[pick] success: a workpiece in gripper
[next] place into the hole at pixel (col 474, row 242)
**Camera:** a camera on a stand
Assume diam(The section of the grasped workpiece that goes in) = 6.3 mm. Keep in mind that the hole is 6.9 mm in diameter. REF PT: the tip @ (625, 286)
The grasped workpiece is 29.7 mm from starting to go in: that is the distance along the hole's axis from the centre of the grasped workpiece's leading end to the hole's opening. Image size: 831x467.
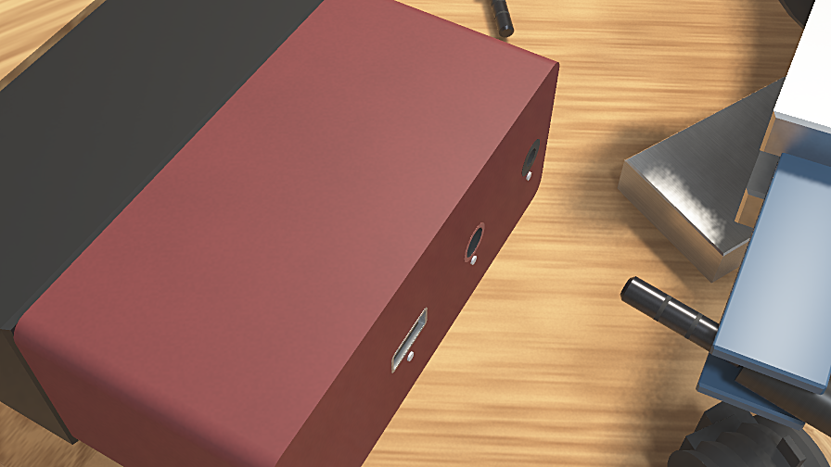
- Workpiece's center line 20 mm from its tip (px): (706, 333)
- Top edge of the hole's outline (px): (481, 227)
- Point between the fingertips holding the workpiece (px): (757, 390)
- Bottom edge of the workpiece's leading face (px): (620, 294)
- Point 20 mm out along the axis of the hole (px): (561, 281)
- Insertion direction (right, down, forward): [-0.87, -0.40, 0.30]
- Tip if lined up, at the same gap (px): (606, 301)
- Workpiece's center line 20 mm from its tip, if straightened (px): (710, 324)
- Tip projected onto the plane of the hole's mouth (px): (506, 233)
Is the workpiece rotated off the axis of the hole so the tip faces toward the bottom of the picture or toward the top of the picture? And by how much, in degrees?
6.4° up
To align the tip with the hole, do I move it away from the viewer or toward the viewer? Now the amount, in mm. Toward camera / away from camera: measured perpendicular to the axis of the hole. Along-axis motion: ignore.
24.6 mm toward
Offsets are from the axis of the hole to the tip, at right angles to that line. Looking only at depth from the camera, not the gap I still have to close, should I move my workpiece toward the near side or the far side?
Toward the near side.
